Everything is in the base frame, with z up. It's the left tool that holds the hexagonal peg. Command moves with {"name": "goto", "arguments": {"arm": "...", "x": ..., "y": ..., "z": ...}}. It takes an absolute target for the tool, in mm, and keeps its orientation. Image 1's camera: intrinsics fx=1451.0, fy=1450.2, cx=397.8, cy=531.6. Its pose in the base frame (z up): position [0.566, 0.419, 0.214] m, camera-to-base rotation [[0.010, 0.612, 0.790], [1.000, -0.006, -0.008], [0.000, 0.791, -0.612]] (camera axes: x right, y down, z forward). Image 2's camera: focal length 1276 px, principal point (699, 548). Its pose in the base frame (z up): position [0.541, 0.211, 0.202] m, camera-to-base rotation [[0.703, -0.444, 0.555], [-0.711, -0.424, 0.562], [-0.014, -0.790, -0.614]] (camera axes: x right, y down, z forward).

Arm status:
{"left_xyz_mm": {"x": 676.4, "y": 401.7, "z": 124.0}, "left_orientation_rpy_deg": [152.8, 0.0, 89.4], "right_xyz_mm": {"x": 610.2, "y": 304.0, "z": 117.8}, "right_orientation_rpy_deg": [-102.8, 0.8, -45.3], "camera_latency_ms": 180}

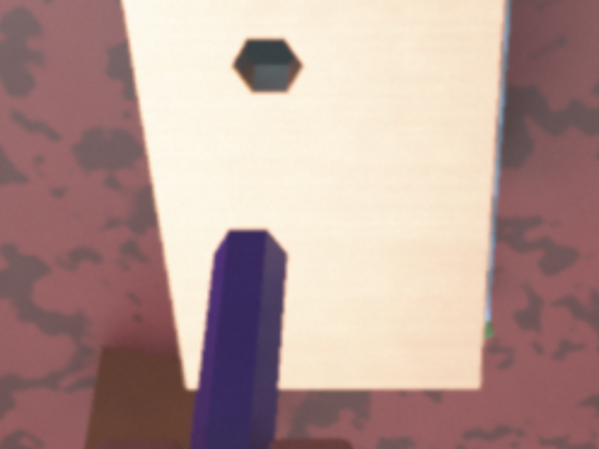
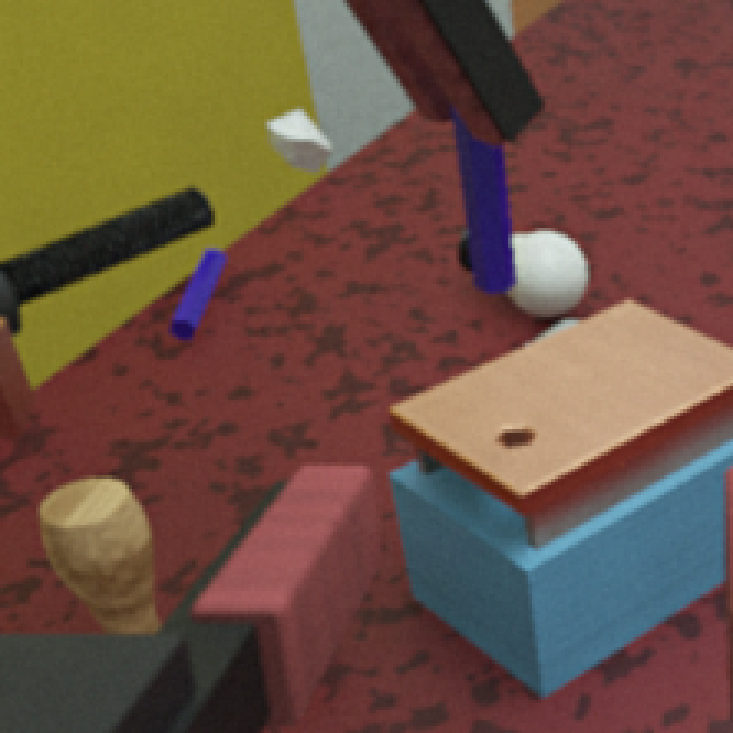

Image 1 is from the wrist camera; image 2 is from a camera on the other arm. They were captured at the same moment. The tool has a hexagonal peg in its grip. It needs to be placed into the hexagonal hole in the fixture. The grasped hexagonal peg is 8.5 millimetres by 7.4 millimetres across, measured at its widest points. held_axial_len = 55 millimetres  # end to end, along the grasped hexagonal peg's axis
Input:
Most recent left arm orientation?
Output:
[152.8, 0.0, 89.4]
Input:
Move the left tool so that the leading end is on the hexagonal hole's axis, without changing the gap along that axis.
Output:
{"name": "goto", "arguments": {"arm": "left", "x": 676.6, "y": 401.6, "z": 124.0}}
